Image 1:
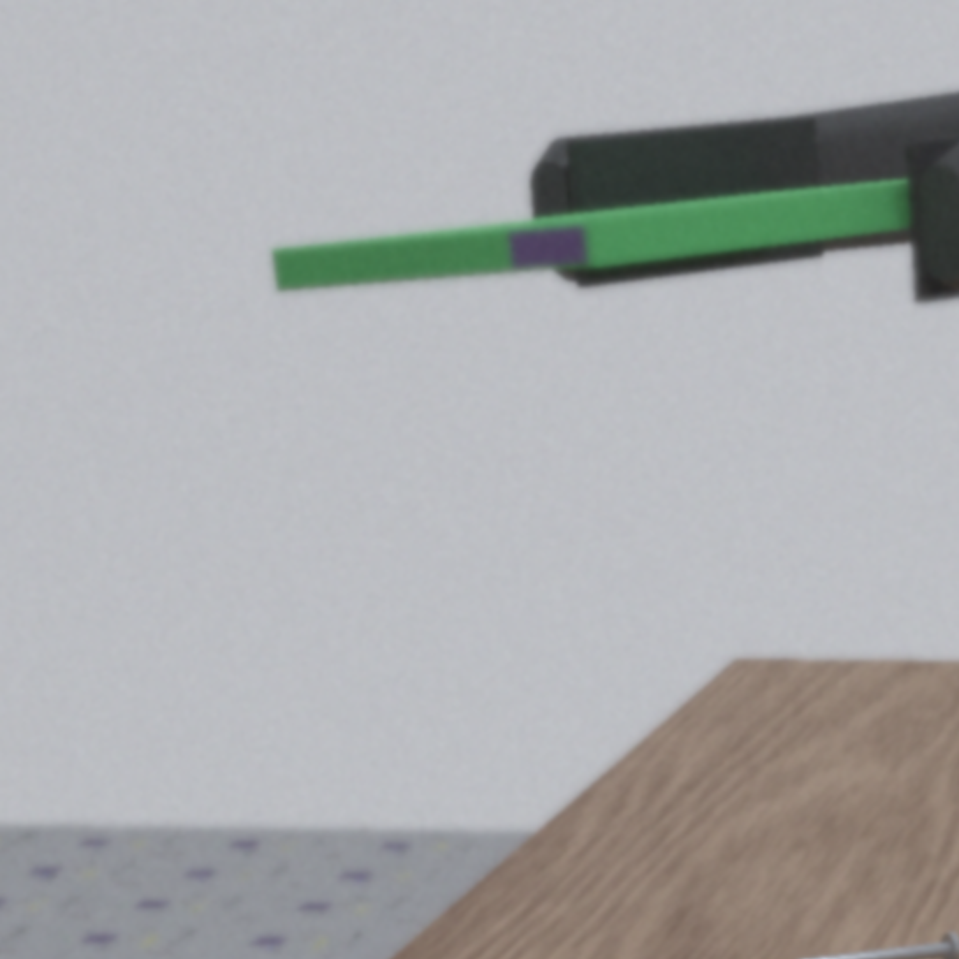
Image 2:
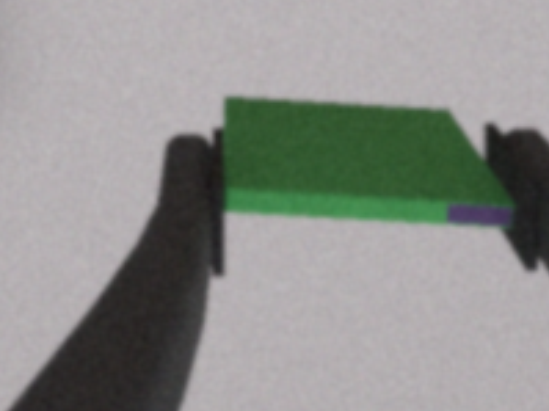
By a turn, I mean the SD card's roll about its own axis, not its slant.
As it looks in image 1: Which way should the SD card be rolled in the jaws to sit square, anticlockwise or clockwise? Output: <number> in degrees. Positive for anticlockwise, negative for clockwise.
-4
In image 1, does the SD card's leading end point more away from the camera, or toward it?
toward
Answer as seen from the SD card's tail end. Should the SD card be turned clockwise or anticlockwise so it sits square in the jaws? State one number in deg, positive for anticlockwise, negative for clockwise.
4
